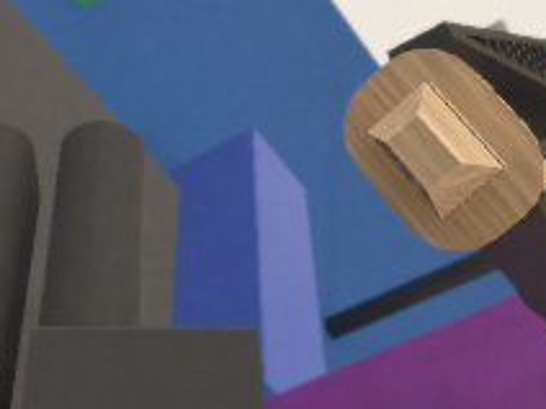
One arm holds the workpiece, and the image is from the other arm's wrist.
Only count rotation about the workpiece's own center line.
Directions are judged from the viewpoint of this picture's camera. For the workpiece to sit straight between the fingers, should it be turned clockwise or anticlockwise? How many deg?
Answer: 14° clockwise

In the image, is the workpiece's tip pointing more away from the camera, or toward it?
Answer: Toward
